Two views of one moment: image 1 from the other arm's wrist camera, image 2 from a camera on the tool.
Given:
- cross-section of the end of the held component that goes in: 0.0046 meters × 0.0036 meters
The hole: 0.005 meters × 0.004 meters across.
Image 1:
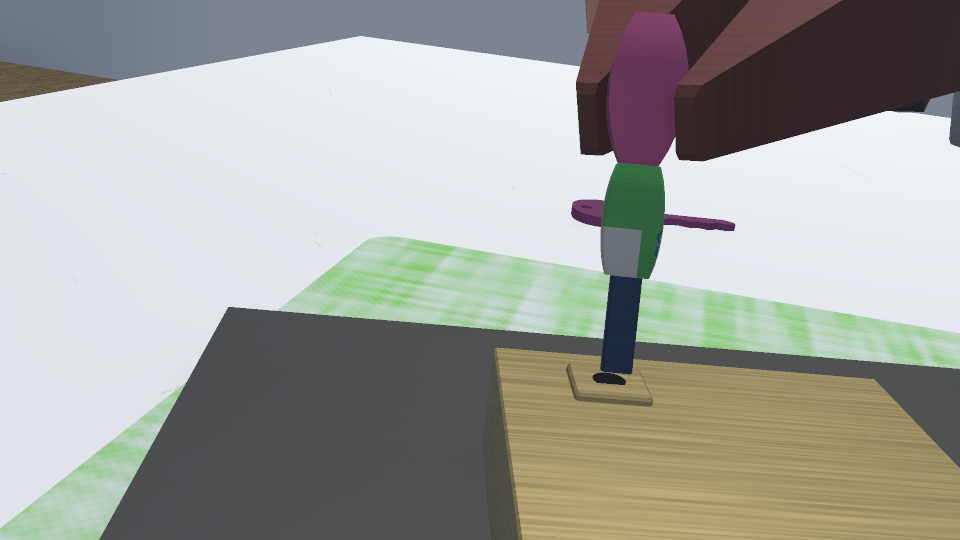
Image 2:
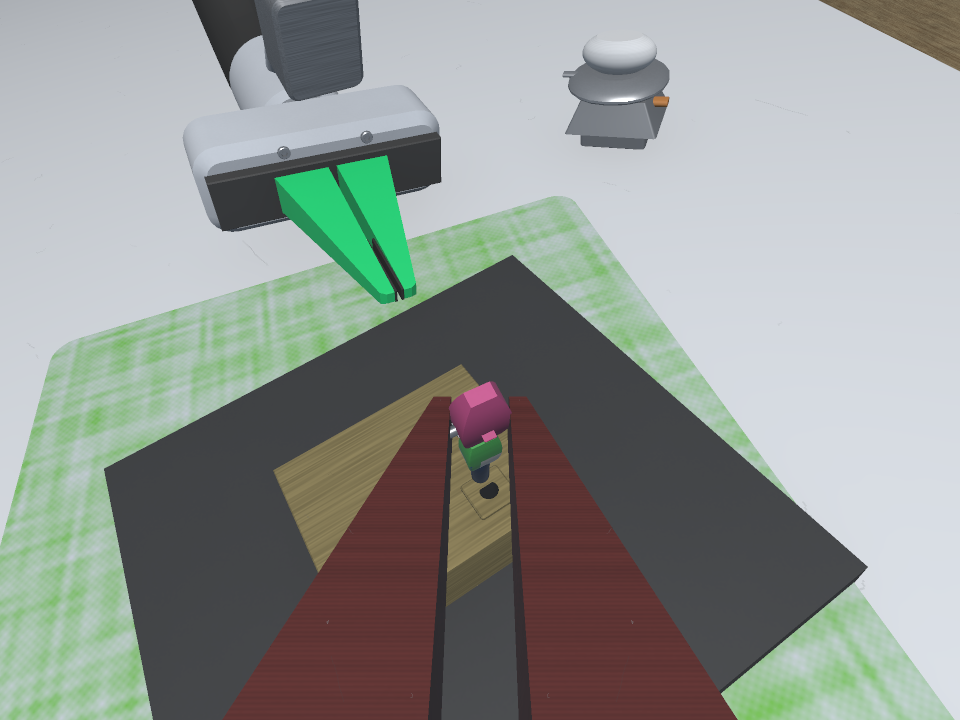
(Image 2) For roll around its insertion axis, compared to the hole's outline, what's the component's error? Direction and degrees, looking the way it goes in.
Clockwise 7°
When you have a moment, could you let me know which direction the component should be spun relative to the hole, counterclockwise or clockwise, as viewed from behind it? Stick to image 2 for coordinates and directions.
Counterclockwise
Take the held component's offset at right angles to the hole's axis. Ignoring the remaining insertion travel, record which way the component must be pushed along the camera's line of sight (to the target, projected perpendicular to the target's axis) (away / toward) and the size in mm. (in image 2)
Toward, 3.3 mm
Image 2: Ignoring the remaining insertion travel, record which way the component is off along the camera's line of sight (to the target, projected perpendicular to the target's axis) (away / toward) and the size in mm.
Away, 3.3 mm
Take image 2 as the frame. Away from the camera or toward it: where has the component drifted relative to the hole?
Away from it
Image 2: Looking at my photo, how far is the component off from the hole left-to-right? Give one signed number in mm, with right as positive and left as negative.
-1.1 mm
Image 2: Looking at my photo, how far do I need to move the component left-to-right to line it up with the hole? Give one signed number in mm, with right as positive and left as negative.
+1.1 mm
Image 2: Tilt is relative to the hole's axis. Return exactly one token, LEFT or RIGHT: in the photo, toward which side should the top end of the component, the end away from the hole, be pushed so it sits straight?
LEFT
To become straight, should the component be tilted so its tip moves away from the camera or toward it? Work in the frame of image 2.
It should be tilted so its tip moves toward the camera.
